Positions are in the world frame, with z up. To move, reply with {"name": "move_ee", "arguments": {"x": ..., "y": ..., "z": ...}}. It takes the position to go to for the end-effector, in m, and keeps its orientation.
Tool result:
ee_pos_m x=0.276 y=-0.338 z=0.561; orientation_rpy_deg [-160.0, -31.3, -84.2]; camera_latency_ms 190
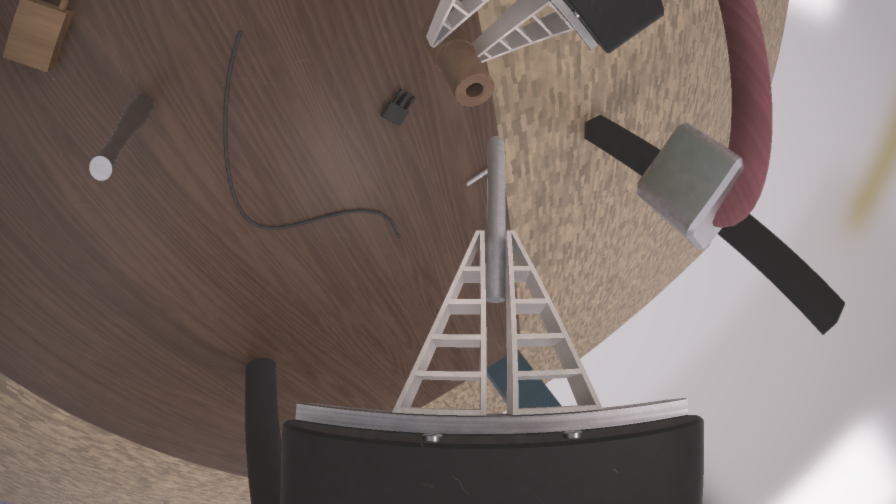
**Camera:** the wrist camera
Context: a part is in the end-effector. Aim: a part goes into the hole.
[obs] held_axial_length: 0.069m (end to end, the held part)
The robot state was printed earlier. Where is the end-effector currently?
x=0.276 y=-0.338 z=0.561

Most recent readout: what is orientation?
[-160.0, -31.3, -84.2]
